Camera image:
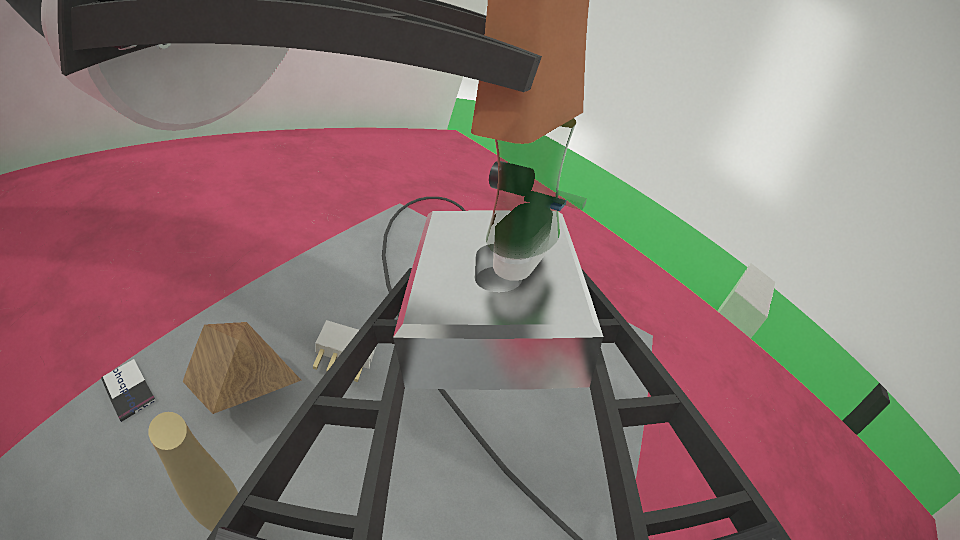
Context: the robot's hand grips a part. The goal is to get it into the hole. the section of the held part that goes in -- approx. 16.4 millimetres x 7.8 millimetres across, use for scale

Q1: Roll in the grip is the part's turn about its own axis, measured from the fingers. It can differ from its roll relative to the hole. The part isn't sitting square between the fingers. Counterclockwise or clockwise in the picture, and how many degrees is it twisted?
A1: Clockwise, 8°
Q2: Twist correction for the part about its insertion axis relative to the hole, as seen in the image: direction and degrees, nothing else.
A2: counterclockwise 29°
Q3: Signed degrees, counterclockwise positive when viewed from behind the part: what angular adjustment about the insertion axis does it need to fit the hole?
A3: +29
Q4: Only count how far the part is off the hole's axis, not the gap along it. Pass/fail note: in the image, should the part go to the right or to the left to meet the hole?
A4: To the left
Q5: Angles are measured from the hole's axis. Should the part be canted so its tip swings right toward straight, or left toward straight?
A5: Right
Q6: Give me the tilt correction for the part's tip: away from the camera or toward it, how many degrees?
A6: Toward the camera, 2°
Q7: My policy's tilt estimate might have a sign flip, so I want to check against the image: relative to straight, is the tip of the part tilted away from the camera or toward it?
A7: The tip is tilted away from the camera.
